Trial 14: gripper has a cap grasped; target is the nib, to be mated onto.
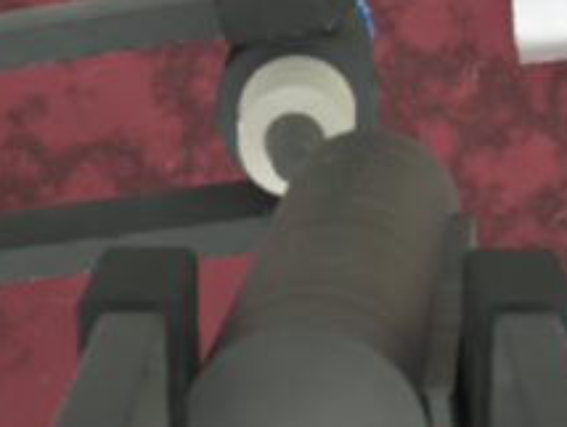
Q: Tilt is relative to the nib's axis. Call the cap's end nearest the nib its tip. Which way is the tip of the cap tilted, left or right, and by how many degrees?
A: Right, 7 degrees

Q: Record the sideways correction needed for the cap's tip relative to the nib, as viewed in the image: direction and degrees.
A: Left, 7°

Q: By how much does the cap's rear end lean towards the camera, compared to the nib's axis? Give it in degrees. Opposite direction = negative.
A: -2

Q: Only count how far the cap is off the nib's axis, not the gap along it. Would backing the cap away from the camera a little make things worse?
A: Yes

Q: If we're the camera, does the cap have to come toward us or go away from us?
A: toward us
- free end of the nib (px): (292, 164)
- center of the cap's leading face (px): (372, 212)
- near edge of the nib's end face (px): (292, 145)
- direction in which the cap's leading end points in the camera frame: [0.09, -0.34, 0.94]
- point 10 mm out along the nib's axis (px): (290, 187)
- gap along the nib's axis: 11 mm
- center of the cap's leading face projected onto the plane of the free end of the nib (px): (370, 187)
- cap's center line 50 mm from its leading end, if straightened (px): (386, 385)
